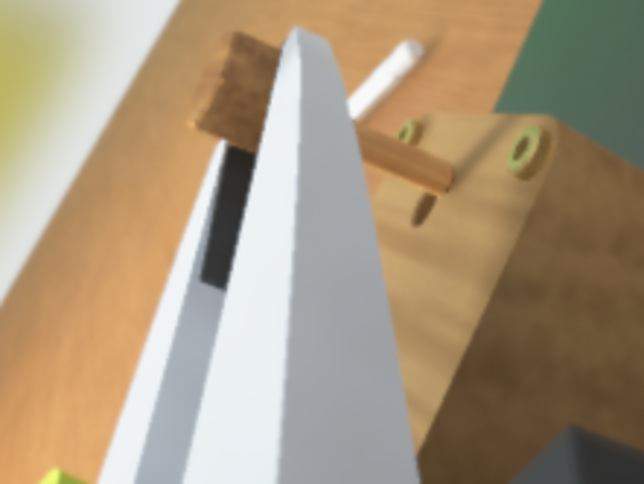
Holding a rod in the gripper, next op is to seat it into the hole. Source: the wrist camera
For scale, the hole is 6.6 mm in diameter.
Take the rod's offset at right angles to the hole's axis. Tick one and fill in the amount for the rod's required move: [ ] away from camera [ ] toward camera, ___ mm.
Away from camera, 5.5 mm

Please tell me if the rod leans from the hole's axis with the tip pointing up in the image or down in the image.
Up

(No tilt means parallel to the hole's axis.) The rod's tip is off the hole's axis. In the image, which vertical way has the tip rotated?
Up
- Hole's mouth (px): (425, 204)
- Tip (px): (449, 181)
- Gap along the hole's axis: 0.3 mm
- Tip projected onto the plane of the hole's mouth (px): (451, 182)
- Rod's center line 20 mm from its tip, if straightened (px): (325, 112)
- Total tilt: 6°
